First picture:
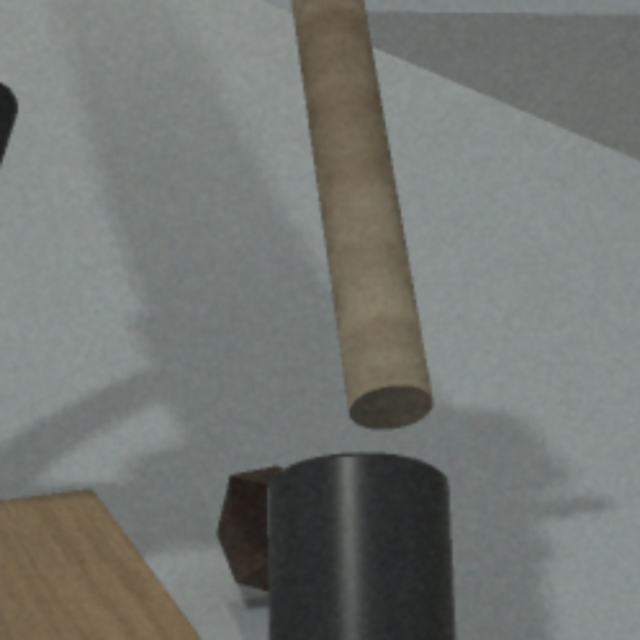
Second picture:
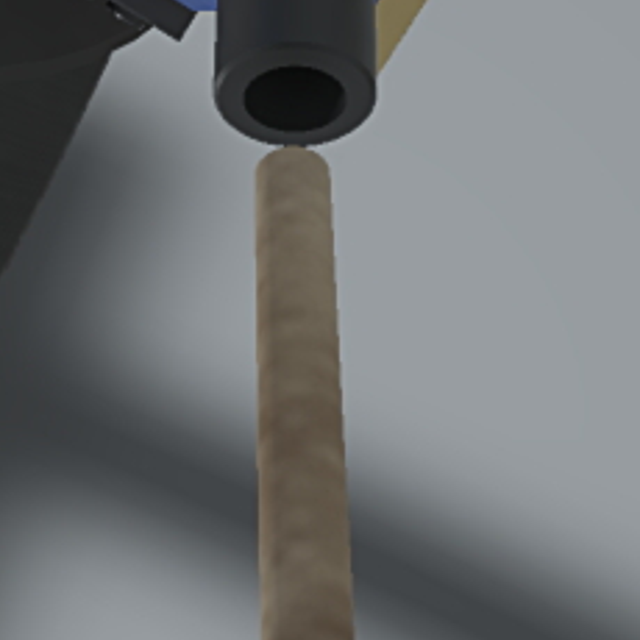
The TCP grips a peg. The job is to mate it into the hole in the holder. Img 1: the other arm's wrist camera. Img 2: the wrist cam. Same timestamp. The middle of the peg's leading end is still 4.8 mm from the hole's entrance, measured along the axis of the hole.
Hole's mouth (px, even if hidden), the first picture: [358, 482]
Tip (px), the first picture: [391, 408]
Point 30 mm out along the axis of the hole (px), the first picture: [349, 139]
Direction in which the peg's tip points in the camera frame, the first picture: [0.11, 0.86, -0.50]
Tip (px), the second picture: [292, 174]
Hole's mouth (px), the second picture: [294, 99]
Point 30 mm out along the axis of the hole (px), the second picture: [290, 416]
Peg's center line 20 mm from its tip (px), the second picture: [298, 354]
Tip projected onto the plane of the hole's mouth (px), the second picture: [292, 129]
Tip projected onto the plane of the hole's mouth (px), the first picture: [393, 468]

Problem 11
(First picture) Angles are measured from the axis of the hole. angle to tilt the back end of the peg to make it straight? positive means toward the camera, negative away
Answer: +9°

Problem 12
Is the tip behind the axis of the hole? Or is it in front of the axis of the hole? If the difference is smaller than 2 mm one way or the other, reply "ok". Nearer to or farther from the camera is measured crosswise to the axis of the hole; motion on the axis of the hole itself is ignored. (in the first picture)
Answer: In front

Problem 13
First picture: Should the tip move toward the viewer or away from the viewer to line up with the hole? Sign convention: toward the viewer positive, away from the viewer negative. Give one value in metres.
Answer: -0.0029

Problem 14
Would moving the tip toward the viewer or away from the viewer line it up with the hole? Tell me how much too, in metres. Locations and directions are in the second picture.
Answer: Toward, 0.0040 m

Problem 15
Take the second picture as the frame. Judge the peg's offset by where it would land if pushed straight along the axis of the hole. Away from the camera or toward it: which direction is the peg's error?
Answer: Away from the camera.
